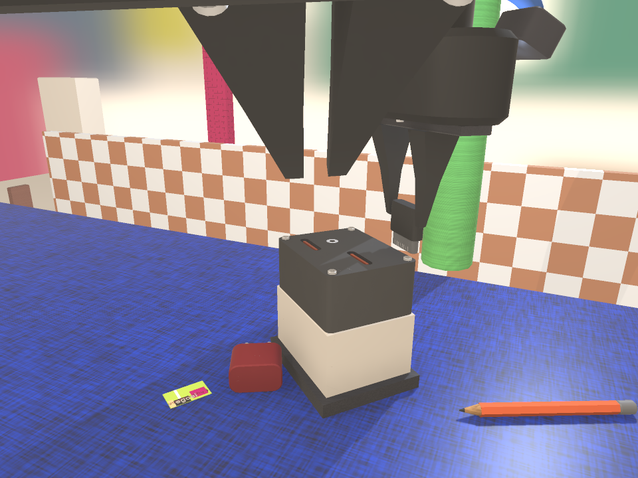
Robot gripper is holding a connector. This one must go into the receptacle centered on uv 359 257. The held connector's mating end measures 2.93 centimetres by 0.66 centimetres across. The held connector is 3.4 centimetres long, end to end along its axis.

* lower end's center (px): [404, 247]
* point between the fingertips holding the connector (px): [404, 220]
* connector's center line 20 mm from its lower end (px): [406, 222]
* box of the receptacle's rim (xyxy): [345, 250, 374, 265]
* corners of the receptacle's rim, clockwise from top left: [345, 252], [353, 250], [374, 263], [365, 265]
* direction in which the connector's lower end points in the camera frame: [-0.01, 0.95, 0.32]
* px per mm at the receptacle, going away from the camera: 0.5
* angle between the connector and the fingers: 0°
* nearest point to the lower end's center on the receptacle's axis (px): [359, 254]
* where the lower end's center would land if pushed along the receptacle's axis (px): [404, 250]

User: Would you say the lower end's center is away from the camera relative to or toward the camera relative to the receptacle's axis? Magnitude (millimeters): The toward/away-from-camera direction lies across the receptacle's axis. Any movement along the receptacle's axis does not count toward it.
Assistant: 21.7 mm away

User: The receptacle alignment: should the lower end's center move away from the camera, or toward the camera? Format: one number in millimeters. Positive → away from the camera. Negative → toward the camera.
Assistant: -21.7
